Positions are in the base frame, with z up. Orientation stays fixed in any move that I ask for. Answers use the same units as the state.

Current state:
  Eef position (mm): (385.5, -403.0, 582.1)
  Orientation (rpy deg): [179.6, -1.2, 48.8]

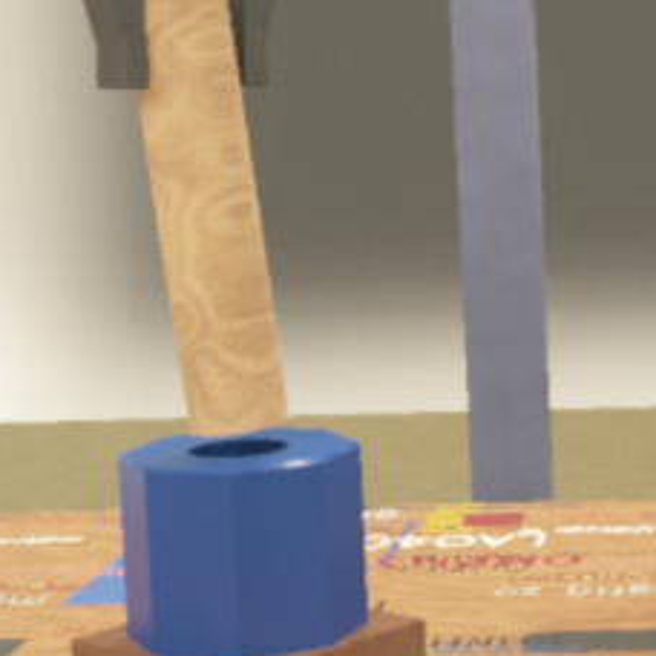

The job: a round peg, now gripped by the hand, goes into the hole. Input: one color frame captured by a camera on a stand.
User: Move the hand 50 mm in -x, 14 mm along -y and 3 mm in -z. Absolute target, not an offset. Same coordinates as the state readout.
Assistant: (335.5, -417.0, 579.1)
